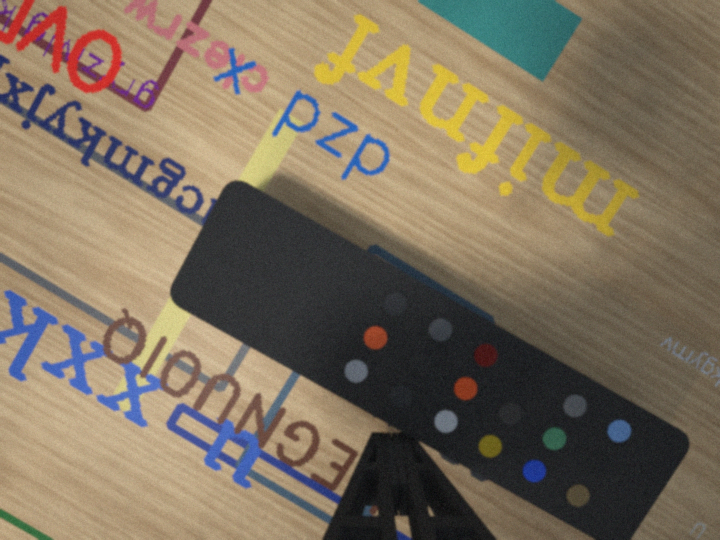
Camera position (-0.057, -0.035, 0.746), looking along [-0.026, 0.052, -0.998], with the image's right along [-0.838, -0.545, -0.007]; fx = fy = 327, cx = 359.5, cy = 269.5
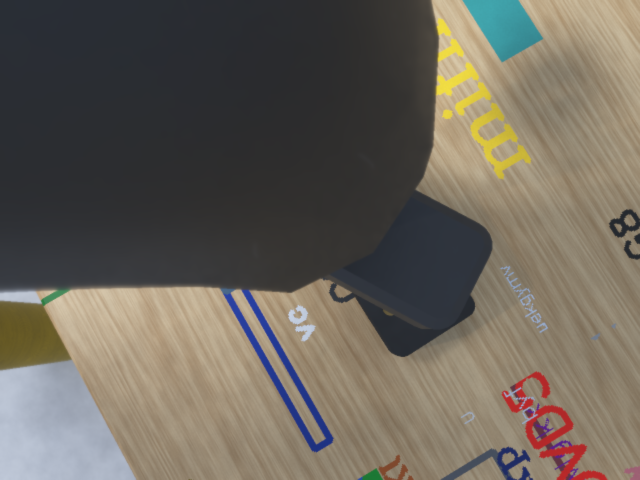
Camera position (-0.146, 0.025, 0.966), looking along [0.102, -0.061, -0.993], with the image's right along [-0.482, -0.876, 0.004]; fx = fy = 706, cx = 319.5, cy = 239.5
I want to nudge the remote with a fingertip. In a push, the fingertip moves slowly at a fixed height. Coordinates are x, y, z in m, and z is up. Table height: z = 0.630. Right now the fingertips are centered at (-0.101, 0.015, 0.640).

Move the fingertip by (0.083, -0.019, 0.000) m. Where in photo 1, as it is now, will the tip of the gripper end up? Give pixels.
(212, 263)

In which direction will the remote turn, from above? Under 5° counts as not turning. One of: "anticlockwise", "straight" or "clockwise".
clockwise

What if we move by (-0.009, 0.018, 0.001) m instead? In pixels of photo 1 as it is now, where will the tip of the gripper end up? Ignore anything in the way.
(382, 505)

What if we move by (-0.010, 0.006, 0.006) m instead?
(408, 487)
